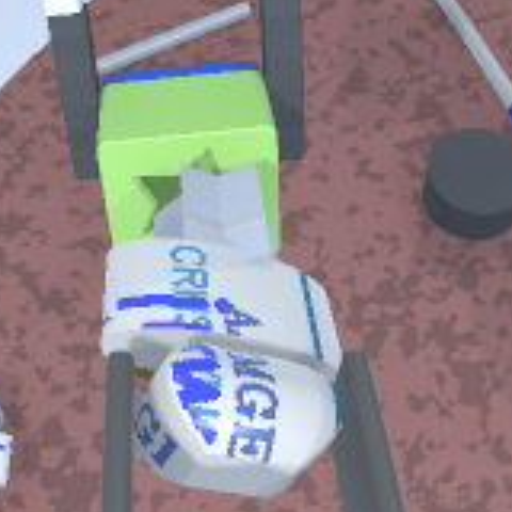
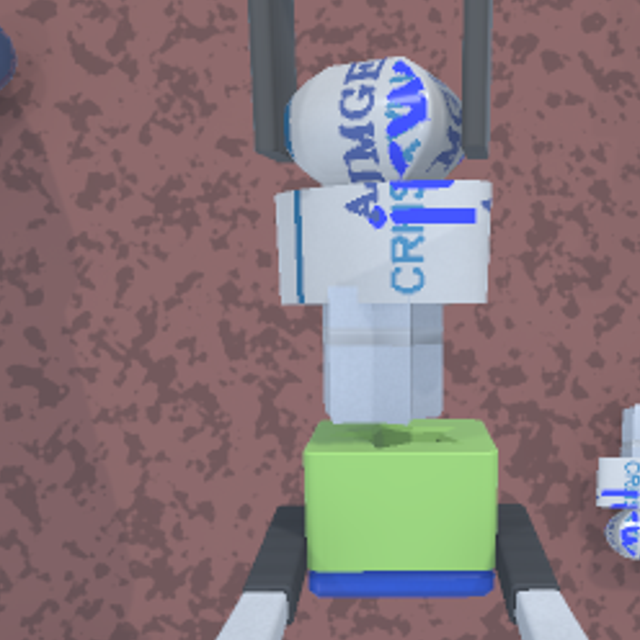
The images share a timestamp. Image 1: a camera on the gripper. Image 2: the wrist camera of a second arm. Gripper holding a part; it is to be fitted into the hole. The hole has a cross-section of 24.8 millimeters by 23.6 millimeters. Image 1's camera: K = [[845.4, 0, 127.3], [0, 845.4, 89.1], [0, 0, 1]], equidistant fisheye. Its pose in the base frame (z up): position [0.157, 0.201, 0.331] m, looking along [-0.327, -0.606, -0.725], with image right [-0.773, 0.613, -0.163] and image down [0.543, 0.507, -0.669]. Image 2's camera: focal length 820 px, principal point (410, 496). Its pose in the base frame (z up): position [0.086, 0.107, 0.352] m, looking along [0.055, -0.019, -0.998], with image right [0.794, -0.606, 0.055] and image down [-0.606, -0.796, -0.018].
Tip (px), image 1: (213, 201)
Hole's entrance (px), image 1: (192, 203)
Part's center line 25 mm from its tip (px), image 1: (222, 291)
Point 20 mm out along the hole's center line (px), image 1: (198, 268)
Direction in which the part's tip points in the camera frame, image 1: [0.01, -0.56, 0.83]
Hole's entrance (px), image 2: (400, 434)
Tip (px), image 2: (379, 418)
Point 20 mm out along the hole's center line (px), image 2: (400, 335)
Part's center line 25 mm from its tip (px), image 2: (378, 289)
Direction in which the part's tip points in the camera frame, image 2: [0.00, 0.98, 0.22]
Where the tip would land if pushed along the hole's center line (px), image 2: (379, 437)
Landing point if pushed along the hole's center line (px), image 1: (211, 189)

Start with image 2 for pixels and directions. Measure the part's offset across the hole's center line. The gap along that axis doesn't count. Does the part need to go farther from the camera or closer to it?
Farther from the camera, by 3.4 mm.

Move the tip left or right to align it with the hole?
Right

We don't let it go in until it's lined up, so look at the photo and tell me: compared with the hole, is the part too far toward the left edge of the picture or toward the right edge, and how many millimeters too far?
Toward the left edge, 4.3 mm

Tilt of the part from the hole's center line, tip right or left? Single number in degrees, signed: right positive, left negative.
0

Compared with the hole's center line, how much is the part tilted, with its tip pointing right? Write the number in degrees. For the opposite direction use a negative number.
0

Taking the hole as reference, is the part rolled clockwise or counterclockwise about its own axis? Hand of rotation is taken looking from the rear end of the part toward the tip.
Clockwise

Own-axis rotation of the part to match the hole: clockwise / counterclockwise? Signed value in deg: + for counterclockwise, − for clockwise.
+26

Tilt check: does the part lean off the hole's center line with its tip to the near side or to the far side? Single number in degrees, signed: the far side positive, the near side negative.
-3

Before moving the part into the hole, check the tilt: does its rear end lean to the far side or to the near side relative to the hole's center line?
Far side
